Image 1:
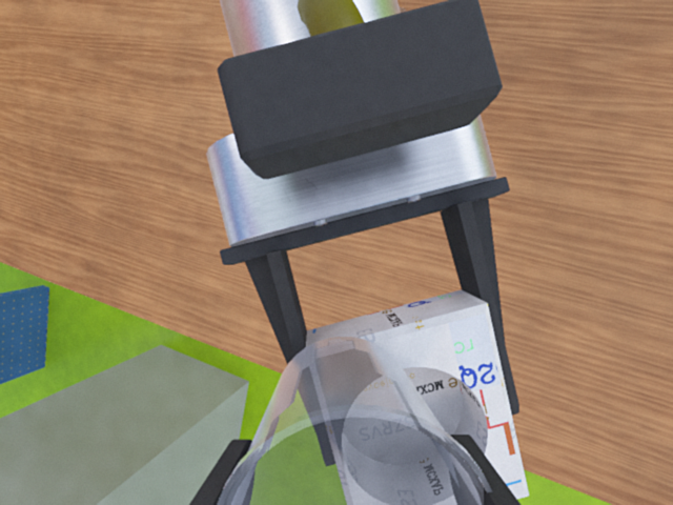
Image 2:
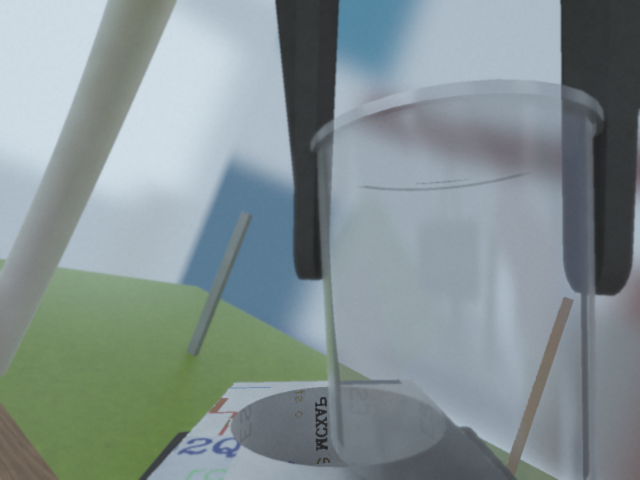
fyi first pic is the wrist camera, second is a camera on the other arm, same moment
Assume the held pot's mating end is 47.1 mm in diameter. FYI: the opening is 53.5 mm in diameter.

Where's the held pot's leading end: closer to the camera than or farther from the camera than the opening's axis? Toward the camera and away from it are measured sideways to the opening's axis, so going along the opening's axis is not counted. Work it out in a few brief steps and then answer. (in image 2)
Image 2: leading end at [448, 437], opening at [336, 415]
Image 1: leading end at [343, 403], opening at [415, 438]
Let g be the gap along the axis, d the offset away from image 2's camera, and s the offset to the right in image 2
s ≈ 24.8 mm
In image 2 it looks -4.1 mm out along the axis: 0.95 g + 0.32 d - 0.04 s = -4.1
In image 1 it looks -18.9 mm out along the axis: 0.57 g + 0.78 d - 0.26 s = -18.9
Solving: g = 2.8 mm, d = -18.0 mm
Answer: closer

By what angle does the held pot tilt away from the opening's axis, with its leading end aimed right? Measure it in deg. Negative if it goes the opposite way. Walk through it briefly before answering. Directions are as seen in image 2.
Leading end at [448, 437]
50 mm back along its center line: [440, 192]
If it were straight, that would be at [433, 193]
The difference has a component of 5.7 px right
At about 4.82 px/mm, that's 5.7 / 4.82 = 1.2 mm
Its tail end leans asin(1.2 / 50) = 1° that way, so its leading end points left
Answer: -1

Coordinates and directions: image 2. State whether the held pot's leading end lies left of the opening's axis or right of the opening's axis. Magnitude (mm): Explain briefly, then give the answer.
Leading end at [448, 437], opening at [336, 415]
Gap along the axis ≈ 2.7 mm
Pushed straight in, it lands at [449, 452]
Its miss has a component of 110.0 px right
Scale that way ≈ 4.44 px/mm
Offset = 110.0 / 4.44 = 24.8 mm
Answer: 24.8 mm right

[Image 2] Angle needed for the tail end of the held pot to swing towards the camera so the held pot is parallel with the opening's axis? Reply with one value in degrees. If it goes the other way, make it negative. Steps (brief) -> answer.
Leading end at [448, 437]
50 mm back along its center line: [440, 192]
If it were straight, that would be at [433, 193]
The difference has a component of 1.3 px closer to the camera
At about 1.37 px/mm, that's 1.3 / 1.37 = 0.9 mm
Its tail end leans asin(0.9 / 50) = 1° that way, so its leading end points farther from the camera
Answer: -1
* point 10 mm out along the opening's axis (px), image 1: [423, 456]
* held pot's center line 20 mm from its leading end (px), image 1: [346, 435]
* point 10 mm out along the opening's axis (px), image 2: [335, 375]
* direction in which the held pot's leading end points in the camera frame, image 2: [0.00, 0.99, -0.10]
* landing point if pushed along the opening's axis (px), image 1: [342, 399]
